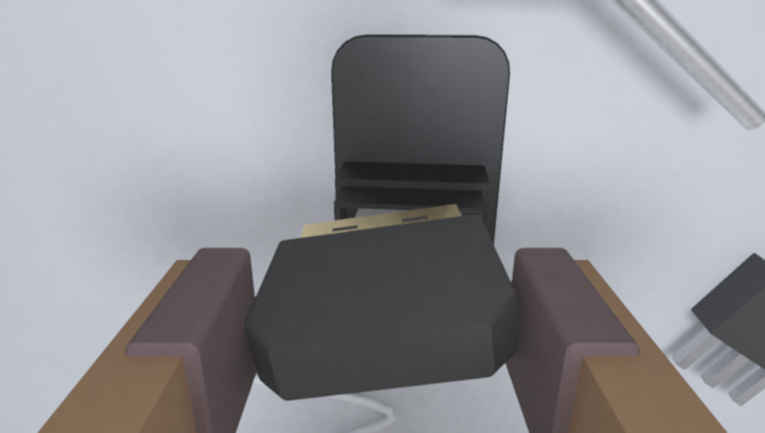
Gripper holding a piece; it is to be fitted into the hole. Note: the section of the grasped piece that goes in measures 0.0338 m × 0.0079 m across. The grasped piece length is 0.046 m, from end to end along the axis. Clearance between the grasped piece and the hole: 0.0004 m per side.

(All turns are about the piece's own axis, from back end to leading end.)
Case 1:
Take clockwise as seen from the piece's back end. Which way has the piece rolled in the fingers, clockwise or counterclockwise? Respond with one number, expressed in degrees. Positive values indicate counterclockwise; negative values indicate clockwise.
8
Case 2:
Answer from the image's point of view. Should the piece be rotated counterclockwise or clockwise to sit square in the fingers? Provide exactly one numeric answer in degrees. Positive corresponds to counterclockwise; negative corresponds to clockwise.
-8
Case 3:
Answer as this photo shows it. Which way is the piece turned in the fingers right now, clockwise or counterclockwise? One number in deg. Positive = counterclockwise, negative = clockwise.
8
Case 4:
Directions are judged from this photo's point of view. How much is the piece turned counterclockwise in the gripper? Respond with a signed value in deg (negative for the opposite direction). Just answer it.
8
